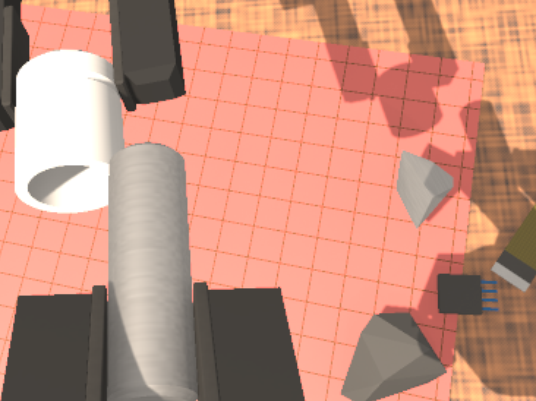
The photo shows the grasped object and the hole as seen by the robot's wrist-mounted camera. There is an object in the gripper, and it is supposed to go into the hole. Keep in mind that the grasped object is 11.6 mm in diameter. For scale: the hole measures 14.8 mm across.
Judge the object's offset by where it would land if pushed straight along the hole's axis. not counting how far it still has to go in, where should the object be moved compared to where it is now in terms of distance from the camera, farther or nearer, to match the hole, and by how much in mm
farther, 17 mm
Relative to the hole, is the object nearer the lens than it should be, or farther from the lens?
Nearer
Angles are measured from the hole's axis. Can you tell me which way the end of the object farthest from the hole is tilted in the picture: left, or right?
Left
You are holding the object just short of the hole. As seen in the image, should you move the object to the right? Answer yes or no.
No
